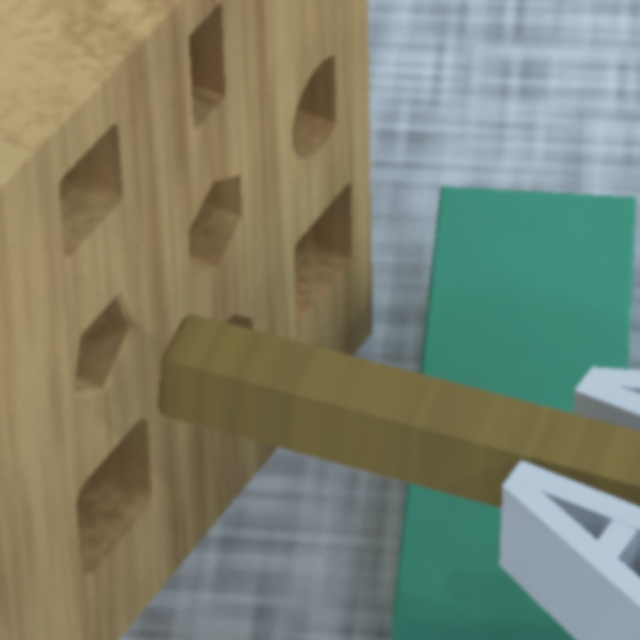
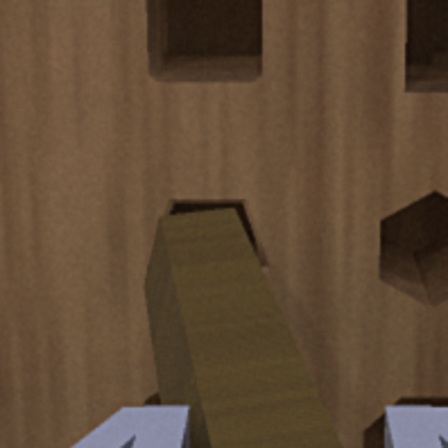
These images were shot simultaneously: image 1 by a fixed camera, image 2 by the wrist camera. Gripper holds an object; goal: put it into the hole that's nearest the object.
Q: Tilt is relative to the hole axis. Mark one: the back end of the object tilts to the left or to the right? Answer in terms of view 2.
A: right
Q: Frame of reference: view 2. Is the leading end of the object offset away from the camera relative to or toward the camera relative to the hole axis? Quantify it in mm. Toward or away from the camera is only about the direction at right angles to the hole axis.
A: 2.6 mm toward
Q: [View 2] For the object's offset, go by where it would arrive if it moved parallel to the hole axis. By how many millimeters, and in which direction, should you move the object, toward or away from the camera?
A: 2.6 mm away from the camera
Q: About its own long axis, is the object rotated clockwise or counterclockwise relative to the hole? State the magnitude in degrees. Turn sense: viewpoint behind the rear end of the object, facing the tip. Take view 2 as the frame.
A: 4° counterclockwise
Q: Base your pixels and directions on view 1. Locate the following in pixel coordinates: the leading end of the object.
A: (173, 364)
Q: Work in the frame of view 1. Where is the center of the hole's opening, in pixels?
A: (103, 349)
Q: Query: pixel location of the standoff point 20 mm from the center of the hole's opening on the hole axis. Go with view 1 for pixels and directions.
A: (229, 401)
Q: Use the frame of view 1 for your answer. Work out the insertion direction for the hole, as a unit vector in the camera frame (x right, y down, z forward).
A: [-0.83, -0.31, 0.47]
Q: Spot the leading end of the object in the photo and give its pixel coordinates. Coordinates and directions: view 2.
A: (201, 258)
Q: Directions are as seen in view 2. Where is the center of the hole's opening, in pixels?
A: (208, 250)
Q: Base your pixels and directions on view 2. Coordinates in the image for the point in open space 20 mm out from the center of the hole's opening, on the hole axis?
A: (196, 305)
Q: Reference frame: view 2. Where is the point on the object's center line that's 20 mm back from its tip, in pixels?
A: (220, 320)
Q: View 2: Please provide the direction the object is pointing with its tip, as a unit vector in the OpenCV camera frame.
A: [-0.17, -0.24, 0.96]
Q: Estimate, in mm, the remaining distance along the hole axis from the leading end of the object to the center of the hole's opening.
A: 11.4 mm
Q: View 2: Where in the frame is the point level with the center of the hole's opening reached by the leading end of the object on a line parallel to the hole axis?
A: (207, 230)
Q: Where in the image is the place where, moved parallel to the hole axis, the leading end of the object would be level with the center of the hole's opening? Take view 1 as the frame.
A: (102, 335)
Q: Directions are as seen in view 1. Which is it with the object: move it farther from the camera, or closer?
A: Move it farther from the camera, 2.1 mm.
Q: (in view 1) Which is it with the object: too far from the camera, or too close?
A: Too close to the camera, 2.1 mm.
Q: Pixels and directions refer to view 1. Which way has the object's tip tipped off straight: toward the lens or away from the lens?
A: Toward the lens, by 7°.
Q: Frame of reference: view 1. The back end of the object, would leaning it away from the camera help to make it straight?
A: No
